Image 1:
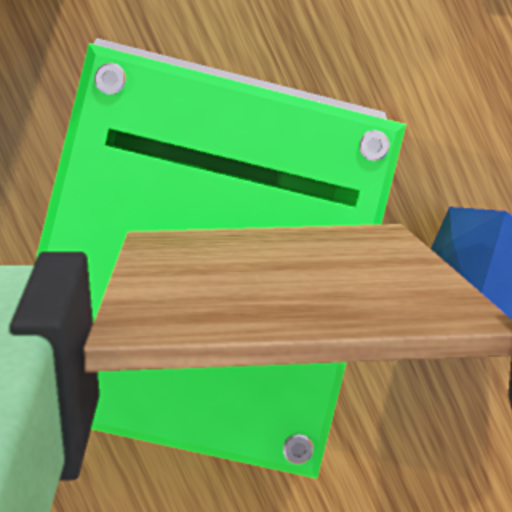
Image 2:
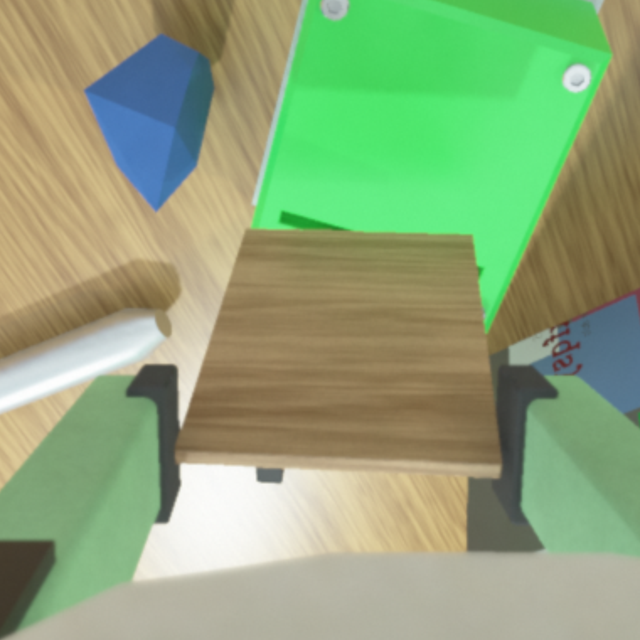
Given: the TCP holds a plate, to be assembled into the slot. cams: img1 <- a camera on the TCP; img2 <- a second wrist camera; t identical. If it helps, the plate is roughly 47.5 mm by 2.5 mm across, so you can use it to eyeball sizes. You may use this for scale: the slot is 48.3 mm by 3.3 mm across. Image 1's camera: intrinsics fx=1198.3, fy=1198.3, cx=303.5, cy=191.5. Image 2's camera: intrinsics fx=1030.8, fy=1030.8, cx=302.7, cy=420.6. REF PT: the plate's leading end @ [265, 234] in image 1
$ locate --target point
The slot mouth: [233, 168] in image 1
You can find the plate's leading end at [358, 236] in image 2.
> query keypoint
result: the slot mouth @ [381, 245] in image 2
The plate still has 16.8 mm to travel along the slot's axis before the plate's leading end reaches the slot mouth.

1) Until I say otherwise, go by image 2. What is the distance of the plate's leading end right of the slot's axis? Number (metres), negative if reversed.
-0.0053
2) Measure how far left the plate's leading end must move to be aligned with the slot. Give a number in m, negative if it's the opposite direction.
-0.0053
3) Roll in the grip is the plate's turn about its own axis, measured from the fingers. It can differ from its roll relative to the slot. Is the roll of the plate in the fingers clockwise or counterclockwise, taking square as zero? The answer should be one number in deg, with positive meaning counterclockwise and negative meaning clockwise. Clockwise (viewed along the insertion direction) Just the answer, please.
1
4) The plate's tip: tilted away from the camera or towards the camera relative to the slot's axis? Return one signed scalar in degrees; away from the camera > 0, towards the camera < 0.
4
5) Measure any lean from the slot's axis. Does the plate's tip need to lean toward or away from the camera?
It needs to lean toward the camera.
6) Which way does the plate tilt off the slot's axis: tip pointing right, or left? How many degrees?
Left, 1°
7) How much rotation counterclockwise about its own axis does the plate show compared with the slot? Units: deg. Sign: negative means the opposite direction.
15
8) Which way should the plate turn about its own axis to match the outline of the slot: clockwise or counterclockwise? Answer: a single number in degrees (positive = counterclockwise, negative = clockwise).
-15
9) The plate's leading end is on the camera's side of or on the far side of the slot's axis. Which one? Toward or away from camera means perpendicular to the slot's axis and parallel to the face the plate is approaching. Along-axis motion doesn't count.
Camera's side
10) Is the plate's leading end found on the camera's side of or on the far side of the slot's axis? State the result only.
Camera's side
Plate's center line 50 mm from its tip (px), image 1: [287, 293]
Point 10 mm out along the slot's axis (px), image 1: [236, 169]
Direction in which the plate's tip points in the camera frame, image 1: [-0.09, -0.12, 0.99]
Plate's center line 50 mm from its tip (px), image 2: [346, 356]
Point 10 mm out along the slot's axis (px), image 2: [379, 267]
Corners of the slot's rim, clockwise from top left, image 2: [281, 210], [484, 267], [479, 279], [278, 223]
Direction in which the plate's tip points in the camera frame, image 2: [0.09, -0.56, 0.83]
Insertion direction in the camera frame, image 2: [0.10, -0.62, 0.78]
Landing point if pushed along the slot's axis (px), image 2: [363, 200]
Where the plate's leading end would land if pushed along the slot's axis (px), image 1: [259, 227]
